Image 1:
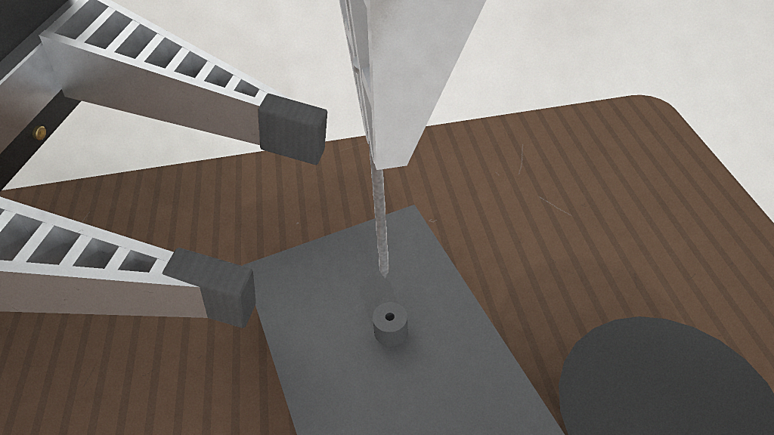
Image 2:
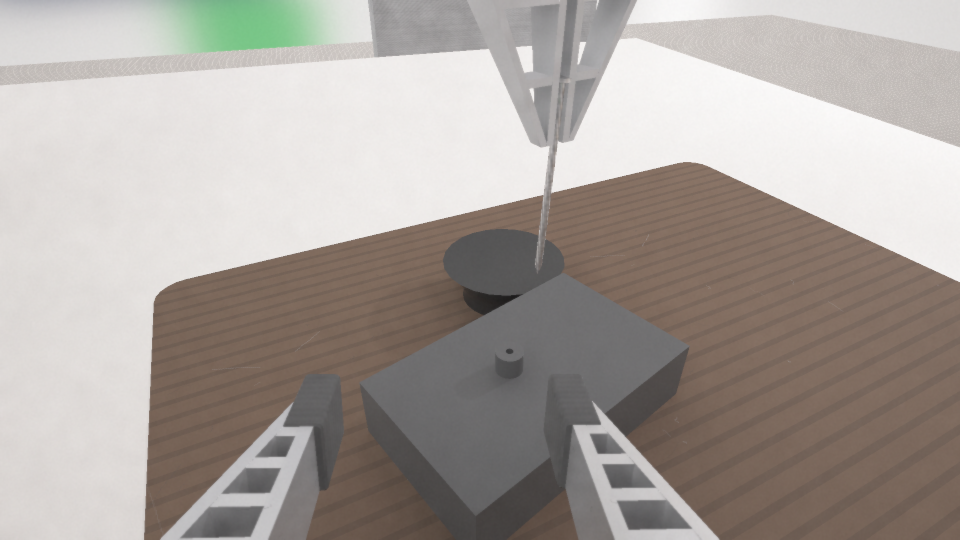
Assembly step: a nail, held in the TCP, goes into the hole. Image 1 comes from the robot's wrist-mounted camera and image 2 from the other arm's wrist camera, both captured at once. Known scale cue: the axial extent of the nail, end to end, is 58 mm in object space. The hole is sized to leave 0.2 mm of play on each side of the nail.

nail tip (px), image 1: x=384, y=277
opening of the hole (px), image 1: x=389, y=316
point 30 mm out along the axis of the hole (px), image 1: x=383, y=247
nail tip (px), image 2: x=537, y=273
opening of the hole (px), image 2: x=509, y=351
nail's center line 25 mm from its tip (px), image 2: x=546, y=197
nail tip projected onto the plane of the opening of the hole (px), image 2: x=532, y=345
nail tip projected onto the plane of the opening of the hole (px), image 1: x=391, y=343

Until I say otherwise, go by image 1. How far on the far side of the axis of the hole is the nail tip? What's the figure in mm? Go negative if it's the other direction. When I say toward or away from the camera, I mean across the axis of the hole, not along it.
-8.2

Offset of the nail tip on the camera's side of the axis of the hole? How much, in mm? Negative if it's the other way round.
8.2

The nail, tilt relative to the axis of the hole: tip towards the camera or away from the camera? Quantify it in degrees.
3.6° away

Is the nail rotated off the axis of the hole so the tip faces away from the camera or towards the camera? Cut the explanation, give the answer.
away
